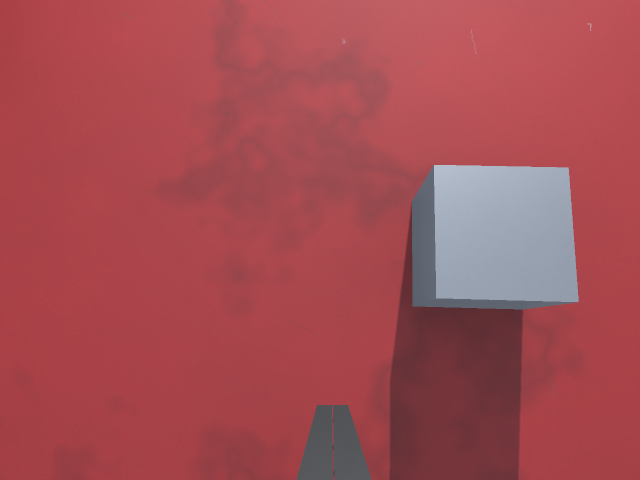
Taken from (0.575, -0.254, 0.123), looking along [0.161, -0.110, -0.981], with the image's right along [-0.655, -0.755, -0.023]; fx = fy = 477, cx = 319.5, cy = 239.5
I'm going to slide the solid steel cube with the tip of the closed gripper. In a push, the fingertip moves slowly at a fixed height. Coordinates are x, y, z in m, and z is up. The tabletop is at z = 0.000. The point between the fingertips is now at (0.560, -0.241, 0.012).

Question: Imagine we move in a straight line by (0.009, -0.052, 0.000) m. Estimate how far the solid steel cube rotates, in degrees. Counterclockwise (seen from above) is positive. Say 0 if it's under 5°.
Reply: -22
